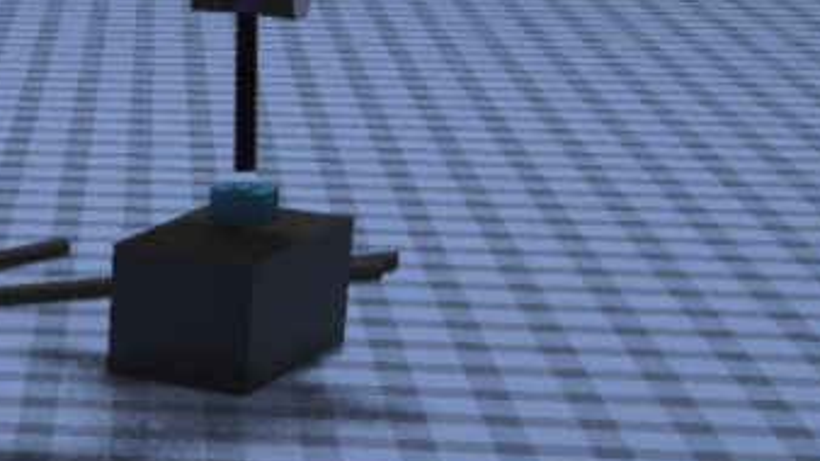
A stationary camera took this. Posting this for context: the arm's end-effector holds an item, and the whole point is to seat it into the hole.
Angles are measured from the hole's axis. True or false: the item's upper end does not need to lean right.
false
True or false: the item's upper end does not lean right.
true
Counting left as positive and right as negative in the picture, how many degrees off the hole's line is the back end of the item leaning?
3°
